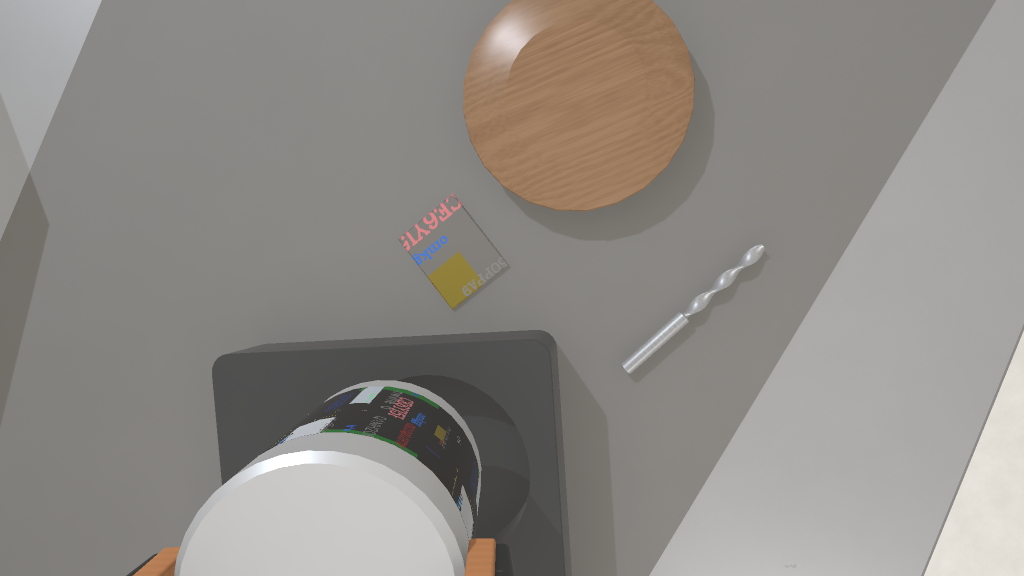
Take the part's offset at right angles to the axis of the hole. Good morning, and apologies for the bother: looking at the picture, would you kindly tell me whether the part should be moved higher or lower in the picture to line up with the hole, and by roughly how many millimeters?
Lower, by 5 mm
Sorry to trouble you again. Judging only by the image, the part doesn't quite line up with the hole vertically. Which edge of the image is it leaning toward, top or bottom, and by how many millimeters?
Top, 5 mm
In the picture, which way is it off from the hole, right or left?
left
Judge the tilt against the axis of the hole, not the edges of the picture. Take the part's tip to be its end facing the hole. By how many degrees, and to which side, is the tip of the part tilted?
9° to the left
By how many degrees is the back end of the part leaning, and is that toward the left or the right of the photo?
9°, toward the right.
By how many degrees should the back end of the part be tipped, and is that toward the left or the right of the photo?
9°, toward the left.
